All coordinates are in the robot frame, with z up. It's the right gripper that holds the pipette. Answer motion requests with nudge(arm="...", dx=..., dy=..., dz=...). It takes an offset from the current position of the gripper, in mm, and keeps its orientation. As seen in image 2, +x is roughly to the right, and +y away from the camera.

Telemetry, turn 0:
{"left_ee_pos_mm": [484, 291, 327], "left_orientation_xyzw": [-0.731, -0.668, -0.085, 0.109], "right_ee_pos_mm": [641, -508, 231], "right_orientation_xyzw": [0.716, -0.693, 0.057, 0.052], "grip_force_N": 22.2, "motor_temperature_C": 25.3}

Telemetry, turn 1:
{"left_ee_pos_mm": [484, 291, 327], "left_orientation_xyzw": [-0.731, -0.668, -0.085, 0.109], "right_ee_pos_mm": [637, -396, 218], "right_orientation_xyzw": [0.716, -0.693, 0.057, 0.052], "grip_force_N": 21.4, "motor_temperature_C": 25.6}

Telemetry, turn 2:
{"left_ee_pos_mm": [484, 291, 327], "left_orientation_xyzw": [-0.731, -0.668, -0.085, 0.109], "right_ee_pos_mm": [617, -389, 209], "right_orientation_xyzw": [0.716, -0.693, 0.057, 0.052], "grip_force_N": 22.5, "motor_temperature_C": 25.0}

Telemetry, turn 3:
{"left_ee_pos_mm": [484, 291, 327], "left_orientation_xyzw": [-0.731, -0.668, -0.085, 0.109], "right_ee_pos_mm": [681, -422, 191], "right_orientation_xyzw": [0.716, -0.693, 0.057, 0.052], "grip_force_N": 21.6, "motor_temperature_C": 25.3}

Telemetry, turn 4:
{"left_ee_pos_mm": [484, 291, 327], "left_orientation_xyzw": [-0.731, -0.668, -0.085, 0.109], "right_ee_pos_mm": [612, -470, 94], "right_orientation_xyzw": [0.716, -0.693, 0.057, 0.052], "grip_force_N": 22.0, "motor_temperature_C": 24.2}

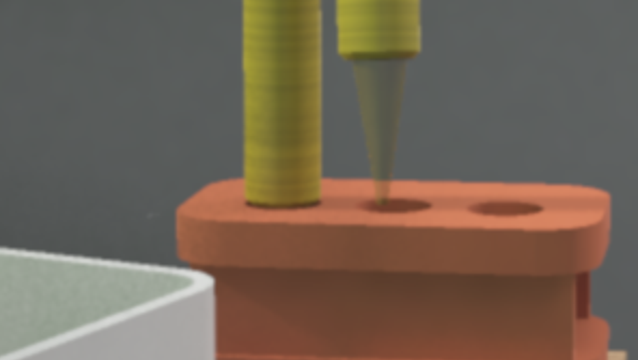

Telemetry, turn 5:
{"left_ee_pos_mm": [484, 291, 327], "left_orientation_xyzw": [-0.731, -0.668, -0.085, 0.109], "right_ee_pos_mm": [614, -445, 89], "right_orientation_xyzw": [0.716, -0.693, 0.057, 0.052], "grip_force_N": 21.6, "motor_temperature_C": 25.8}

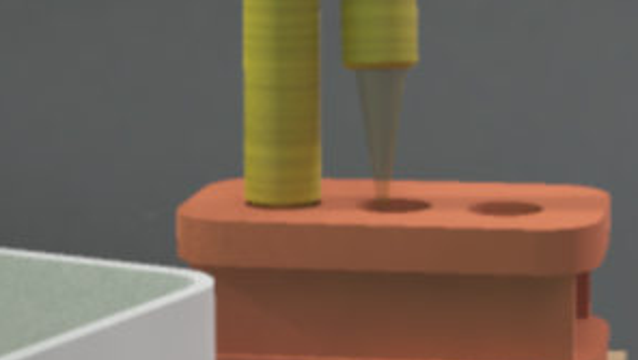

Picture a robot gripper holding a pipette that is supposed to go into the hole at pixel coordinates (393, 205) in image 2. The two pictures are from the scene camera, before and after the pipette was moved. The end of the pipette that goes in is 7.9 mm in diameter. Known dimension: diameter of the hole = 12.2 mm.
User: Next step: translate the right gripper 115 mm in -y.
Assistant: nudge(arm="right", dx=0, dy=-115, dz=0)
